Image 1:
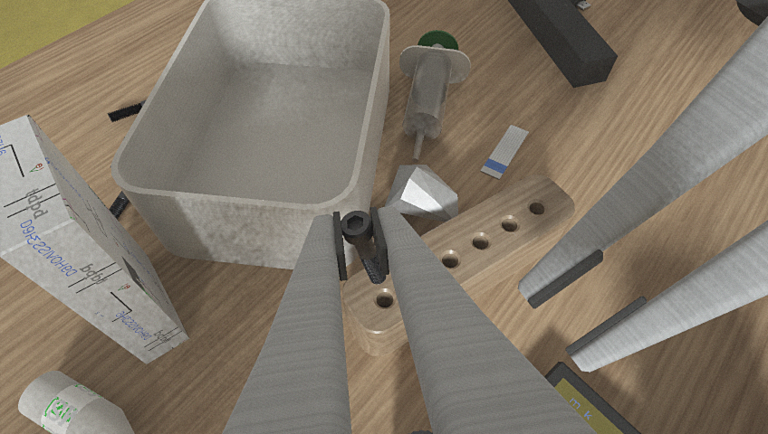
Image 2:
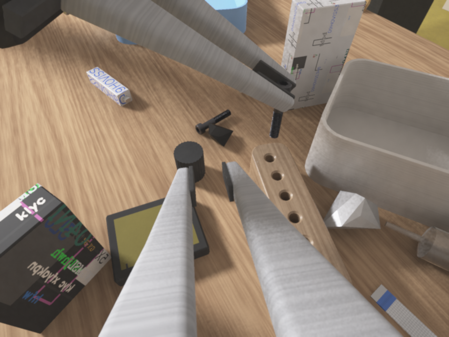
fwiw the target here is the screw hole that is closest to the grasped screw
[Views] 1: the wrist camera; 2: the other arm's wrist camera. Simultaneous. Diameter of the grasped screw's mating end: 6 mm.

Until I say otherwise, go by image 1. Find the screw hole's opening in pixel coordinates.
(384, 298)
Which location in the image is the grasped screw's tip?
(378, 277)
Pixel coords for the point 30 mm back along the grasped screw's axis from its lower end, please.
(359, 233)
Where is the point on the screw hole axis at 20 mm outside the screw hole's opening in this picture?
(384, 274)
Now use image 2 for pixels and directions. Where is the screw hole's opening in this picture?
(270, 157)
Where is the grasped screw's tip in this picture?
(273, 135)
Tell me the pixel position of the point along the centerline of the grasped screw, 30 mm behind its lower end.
(281, 92)
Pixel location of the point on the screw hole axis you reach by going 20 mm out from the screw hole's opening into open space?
(273, 137)
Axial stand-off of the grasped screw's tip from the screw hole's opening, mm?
19 mm
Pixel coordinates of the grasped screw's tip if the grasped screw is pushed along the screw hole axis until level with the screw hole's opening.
(270, 155)
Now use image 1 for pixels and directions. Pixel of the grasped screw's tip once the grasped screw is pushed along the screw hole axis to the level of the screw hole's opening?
(378, 299)
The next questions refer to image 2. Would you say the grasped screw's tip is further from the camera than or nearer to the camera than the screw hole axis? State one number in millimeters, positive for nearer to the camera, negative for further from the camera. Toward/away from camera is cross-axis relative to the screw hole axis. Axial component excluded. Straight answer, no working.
-2
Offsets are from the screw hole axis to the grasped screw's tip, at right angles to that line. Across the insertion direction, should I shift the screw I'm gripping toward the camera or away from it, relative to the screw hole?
I should shift it toward the camera.
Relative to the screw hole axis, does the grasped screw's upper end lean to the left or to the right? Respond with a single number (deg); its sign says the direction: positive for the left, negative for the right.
0
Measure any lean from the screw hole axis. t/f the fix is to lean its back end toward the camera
true
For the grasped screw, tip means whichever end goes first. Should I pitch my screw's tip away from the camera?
Yes.
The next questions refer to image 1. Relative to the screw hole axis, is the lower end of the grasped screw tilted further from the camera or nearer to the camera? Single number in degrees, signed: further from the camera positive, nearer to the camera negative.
1
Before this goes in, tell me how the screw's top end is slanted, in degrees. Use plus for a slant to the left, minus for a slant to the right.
+10°
